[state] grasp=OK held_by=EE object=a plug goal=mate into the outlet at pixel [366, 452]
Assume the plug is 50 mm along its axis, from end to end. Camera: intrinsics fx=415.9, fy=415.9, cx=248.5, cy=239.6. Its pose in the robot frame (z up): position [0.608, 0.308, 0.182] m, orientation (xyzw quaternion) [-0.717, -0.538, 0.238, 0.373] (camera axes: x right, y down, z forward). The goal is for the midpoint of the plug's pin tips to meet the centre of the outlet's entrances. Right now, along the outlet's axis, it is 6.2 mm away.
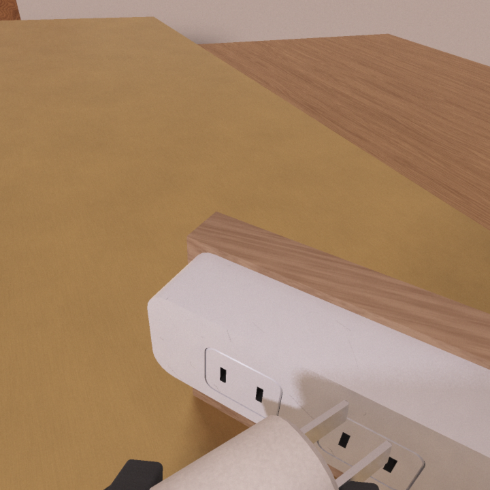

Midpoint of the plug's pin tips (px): (366, 429)
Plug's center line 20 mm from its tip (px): (300, 477)
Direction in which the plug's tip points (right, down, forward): [0.83, -0.29, 0.48]
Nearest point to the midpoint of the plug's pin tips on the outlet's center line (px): (359, 473)
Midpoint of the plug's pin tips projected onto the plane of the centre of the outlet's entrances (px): (373, 407)

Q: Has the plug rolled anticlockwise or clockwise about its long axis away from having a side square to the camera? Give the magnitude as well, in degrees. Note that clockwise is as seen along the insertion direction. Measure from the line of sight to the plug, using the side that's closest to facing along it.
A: Anticlockwise, 22 degrees

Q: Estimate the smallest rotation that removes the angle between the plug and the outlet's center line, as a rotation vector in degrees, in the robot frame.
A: [0, 0, 27]

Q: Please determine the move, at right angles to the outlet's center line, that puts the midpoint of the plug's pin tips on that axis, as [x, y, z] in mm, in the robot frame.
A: [2.1, 1.9, -19.4]

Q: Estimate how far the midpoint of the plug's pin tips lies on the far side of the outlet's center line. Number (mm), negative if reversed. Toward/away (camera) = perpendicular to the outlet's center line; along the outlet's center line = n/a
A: -20

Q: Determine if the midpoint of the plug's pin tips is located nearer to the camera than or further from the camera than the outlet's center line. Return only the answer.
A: Nearer

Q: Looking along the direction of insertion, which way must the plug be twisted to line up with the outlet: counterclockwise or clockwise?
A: clockwise

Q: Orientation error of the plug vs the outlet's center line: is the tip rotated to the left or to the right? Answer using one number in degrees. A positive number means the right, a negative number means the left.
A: 27
